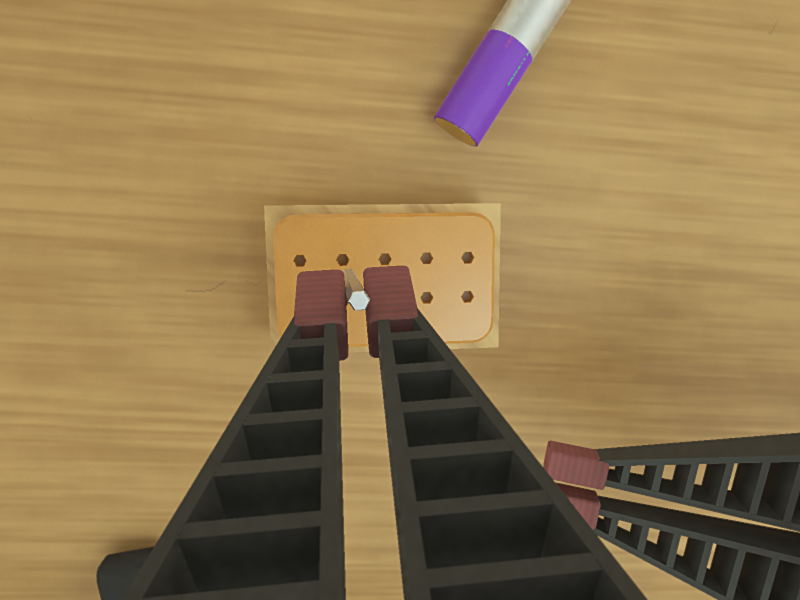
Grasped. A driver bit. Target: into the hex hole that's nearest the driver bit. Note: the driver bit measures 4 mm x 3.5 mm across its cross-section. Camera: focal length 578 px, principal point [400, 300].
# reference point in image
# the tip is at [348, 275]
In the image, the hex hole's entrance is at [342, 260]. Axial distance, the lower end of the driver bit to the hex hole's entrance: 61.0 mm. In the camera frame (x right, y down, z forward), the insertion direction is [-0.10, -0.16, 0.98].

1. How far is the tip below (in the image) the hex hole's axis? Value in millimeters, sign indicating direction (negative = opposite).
-1.5
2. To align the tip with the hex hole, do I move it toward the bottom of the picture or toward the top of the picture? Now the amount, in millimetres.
1.5 mm down
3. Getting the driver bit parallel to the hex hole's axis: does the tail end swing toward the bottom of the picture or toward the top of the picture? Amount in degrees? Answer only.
1° down
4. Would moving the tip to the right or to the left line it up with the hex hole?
Left
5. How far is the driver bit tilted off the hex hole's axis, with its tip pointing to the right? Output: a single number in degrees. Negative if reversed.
-2
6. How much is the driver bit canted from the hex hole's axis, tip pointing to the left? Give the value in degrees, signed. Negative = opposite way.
2
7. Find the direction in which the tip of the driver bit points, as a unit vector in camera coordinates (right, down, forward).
[-0.13, -0.14, 0.98]
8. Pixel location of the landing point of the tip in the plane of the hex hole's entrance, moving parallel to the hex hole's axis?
[345, 255]
